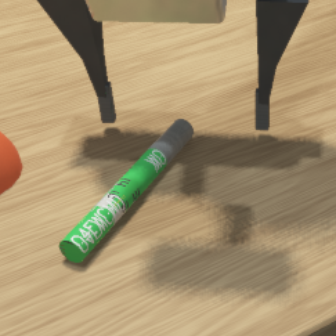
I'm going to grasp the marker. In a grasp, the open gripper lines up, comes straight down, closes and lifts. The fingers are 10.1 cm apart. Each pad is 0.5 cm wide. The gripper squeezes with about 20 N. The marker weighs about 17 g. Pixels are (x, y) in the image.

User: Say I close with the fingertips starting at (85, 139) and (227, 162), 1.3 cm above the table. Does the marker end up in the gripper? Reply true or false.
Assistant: false
